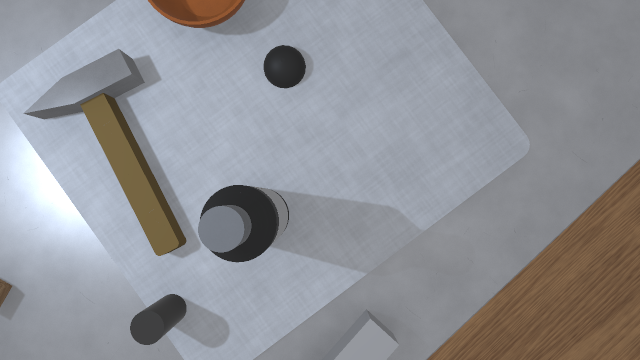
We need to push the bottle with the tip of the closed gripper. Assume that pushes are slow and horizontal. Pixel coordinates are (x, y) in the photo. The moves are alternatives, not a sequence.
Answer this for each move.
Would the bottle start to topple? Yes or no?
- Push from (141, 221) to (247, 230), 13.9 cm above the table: Yes
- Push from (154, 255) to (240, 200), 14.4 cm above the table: Yes
